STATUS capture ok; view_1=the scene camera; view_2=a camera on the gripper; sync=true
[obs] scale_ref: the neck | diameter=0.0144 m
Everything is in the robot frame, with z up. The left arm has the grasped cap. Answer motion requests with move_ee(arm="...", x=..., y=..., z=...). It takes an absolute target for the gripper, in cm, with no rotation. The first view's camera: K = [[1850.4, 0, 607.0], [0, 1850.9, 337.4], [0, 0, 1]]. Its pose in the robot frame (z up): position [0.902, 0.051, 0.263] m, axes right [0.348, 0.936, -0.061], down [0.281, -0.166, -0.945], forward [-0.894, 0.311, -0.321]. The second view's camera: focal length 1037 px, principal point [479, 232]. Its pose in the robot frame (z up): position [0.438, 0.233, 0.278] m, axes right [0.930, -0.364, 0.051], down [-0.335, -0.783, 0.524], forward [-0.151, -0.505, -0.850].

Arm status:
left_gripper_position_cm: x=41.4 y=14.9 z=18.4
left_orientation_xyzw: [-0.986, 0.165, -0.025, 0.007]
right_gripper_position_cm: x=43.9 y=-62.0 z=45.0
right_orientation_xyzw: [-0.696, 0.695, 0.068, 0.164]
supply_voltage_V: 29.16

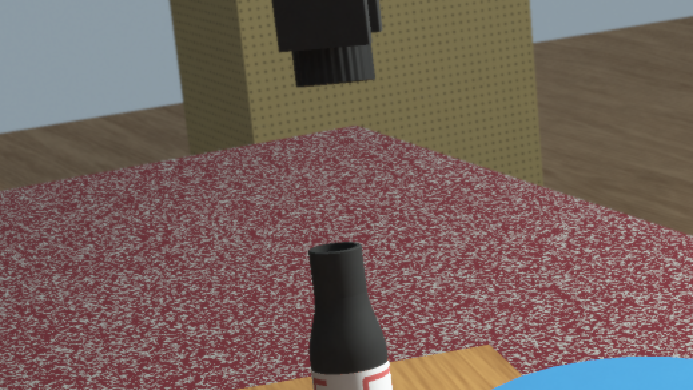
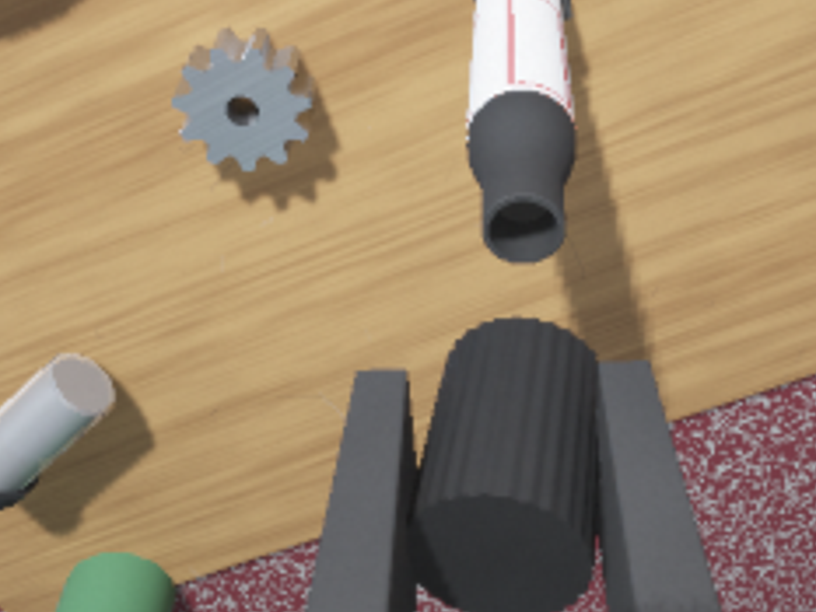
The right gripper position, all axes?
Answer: x=43.9 y=-62.0 z=45.0
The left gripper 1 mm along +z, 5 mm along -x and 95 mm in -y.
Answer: move_ee(arm="left", x=40.9, y=5.4, z=18.5)
